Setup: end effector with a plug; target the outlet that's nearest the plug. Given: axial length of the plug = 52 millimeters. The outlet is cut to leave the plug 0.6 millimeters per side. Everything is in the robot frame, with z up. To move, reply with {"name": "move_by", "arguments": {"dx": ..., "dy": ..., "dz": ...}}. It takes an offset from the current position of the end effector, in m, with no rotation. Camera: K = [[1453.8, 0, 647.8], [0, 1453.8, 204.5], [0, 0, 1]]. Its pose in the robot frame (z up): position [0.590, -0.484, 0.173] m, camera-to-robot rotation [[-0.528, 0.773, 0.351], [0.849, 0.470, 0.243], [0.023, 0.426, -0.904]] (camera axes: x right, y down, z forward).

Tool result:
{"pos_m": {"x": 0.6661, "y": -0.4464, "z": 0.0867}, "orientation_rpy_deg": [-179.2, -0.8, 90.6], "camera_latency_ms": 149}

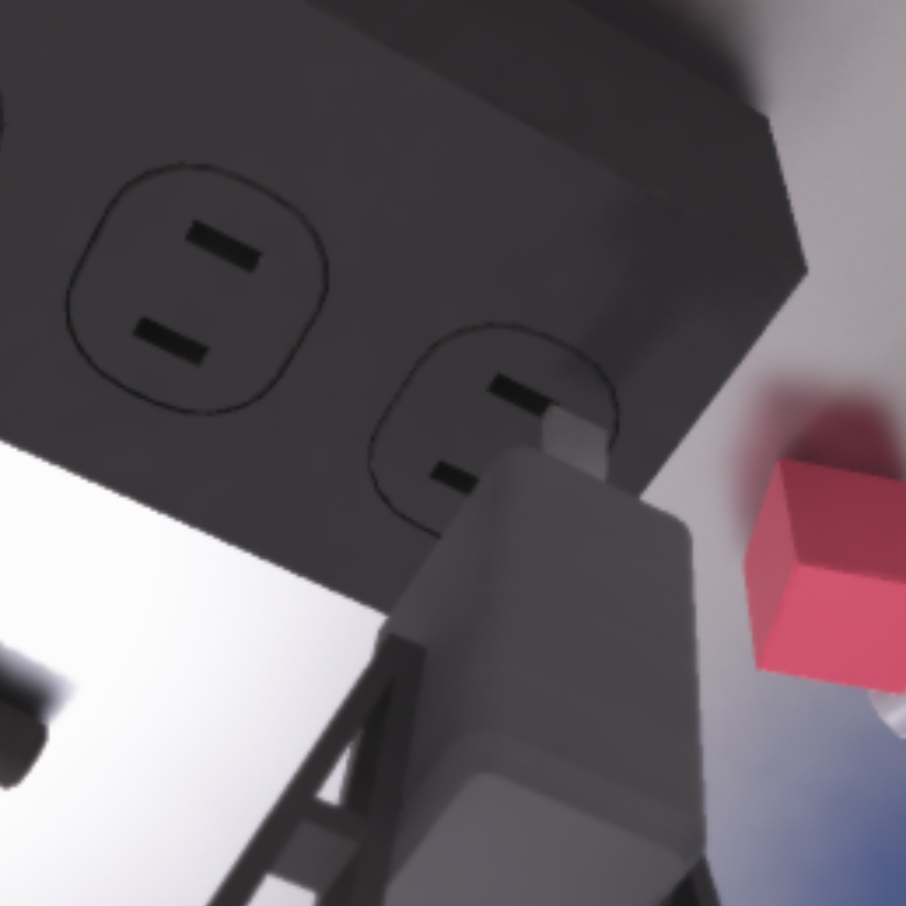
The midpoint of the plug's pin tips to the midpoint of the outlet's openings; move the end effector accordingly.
{"name": "move_by", "arguments": {"dx": 0.0062, "dy": -0.0031, "dz": -0.0099}}

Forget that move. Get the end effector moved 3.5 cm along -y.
{"name": "move_by", "arguments": {"dx": 0.0000, "dy": -0.0350, "dz": 0.0000}}
